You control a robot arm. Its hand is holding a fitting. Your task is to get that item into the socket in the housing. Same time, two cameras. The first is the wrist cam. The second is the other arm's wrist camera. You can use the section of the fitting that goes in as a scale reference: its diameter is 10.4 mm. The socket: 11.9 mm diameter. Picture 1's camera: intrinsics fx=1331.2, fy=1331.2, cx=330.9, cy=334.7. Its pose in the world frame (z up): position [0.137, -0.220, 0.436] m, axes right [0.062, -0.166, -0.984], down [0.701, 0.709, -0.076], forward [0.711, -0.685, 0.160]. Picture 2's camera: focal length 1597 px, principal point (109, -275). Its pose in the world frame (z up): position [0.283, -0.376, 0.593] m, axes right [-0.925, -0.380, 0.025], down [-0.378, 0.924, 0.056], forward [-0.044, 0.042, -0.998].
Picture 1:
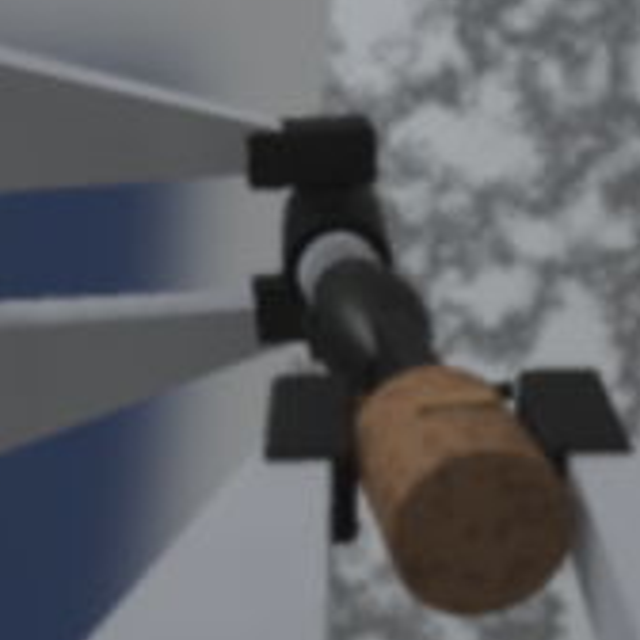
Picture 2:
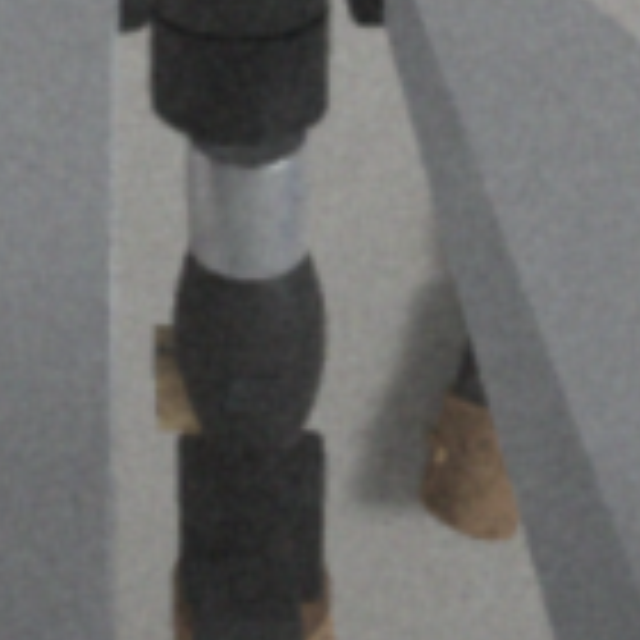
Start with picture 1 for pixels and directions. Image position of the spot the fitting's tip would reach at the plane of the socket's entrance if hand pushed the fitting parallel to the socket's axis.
(337, 264)

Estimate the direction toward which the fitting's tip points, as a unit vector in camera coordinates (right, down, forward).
[-0.16, -0.35, 0.92]

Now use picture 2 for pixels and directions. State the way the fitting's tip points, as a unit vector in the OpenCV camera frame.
[-0.04, -0.92, -0.39]

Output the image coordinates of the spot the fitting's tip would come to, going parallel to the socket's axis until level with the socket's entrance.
(247, 103)

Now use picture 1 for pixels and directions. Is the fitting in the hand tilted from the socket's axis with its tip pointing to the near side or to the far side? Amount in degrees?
Far side, 0.3°

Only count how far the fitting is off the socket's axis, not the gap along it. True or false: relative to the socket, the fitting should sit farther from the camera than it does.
True

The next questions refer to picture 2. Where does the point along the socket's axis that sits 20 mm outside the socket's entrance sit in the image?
(240, 314)

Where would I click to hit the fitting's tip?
(247, 130)

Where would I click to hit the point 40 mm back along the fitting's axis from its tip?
(250, 486)

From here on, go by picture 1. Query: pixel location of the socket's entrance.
(337, 269)

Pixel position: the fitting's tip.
(338, 270)

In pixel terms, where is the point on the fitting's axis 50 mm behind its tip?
(425, 429)

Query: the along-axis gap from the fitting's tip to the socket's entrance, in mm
2.4 mm

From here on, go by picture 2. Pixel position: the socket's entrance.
(239, 103)

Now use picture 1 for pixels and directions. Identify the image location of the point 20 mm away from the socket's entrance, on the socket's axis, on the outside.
(343, 324)
